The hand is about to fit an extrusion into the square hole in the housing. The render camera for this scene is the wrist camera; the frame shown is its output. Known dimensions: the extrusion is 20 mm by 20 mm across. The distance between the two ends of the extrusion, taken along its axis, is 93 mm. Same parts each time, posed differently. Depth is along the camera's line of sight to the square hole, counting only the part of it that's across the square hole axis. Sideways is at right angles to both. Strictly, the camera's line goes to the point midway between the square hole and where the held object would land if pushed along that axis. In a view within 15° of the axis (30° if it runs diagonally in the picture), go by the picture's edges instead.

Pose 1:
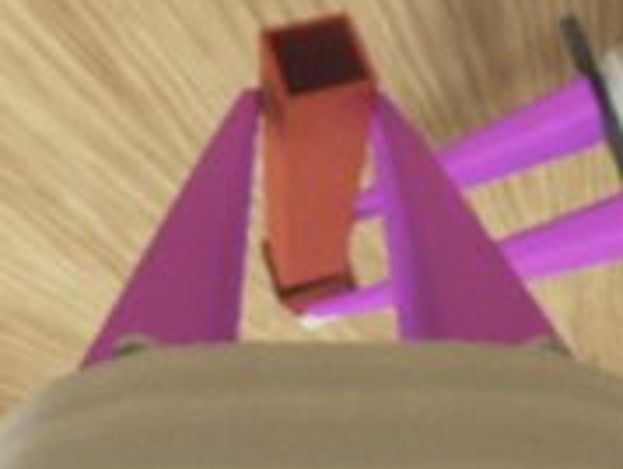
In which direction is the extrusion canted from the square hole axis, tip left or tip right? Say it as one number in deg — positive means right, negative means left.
-17
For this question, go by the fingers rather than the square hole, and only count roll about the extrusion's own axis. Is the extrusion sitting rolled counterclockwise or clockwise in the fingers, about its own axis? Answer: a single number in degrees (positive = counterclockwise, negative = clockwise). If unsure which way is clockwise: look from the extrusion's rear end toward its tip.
17
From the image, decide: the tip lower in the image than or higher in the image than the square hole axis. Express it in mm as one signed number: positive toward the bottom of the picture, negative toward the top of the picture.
2.4
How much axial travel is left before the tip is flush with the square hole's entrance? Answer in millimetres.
Hard to tell from this far: probably 0 to 20 mm. A closer look would help.

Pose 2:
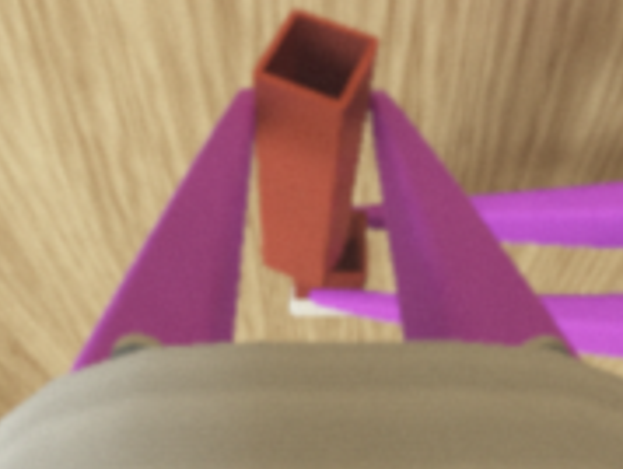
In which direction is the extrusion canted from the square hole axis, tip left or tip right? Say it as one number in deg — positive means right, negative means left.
0
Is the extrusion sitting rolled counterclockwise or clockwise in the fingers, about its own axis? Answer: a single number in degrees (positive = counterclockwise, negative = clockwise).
-24
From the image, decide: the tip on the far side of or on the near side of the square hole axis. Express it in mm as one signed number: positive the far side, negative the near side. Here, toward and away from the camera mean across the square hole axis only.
-7.6
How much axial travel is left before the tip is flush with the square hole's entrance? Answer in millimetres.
Hard to tell from this far: probably 0 to 13 mm. A closer look would help.

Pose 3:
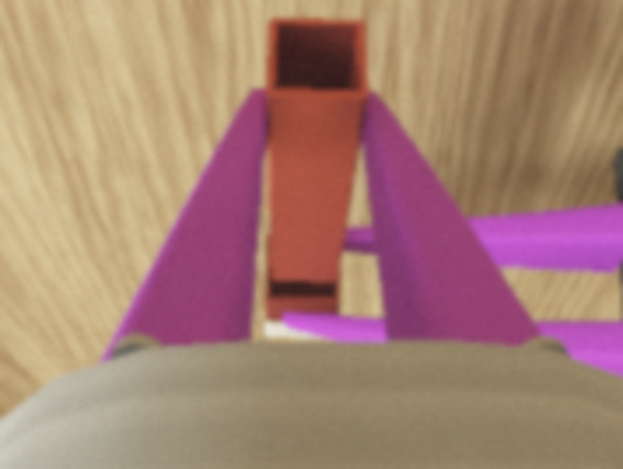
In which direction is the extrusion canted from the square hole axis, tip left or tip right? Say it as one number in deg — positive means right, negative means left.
0
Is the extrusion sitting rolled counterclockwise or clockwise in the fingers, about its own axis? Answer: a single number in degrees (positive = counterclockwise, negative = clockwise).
0
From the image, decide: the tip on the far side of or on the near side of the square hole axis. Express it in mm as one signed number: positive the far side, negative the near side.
0.1
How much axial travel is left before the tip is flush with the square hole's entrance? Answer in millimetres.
Hard to tell from this far: probably 0 to 16 mm. A closer look would help.

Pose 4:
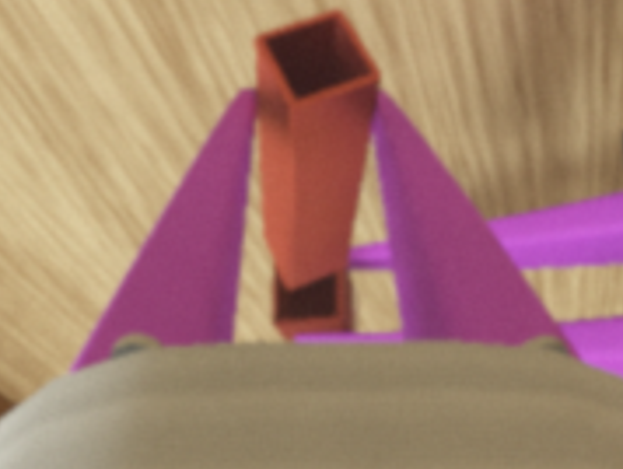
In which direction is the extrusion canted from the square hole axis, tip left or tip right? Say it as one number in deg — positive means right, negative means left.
-12
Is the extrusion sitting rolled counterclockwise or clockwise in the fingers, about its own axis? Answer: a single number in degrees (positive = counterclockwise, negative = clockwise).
25
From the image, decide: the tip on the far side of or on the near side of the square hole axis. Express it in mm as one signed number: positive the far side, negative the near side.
0.1
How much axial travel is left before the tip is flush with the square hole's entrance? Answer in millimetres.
Hard to tell from this far: probably 1 to 28 mm. A closer look would help.

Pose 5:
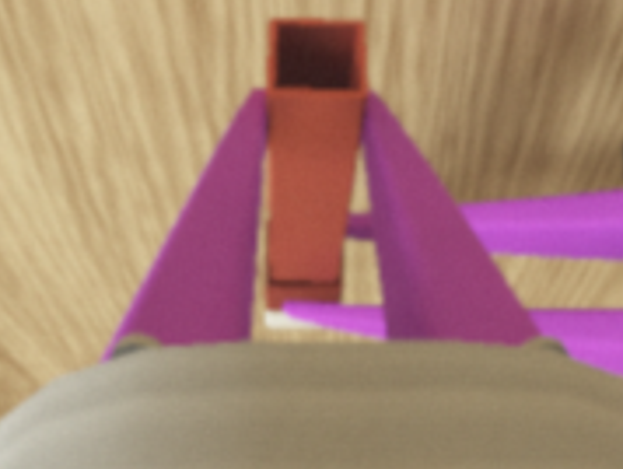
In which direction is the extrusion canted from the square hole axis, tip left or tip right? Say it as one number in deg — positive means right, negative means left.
0
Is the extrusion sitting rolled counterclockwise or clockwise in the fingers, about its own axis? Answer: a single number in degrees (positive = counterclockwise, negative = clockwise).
0
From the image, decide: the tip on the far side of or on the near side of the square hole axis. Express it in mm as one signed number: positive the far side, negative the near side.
0.0
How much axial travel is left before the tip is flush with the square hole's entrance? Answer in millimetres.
Hard to tell from this far: probably 0 to 6 mm. A closer look would help.

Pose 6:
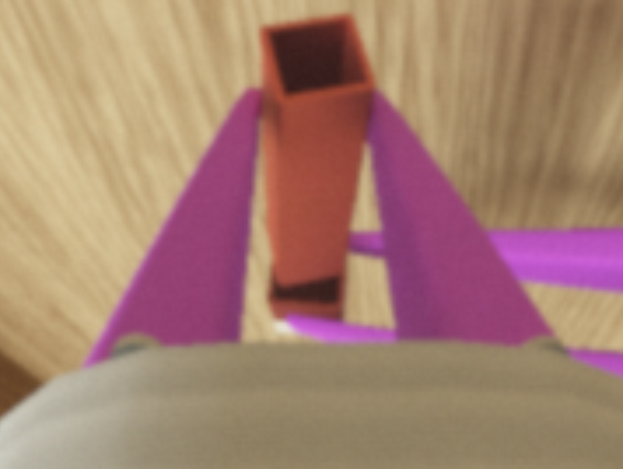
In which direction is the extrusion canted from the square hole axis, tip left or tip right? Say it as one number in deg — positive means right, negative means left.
-5
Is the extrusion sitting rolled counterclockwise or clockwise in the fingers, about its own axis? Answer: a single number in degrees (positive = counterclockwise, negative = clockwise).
13
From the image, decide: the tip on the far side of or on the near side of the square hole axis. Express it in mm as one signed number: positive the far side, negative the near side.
2.8
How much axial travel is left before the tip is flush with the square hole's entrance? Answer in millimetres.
Hard to tell from this far: probably 0 to 15 mm. A closer look would help.
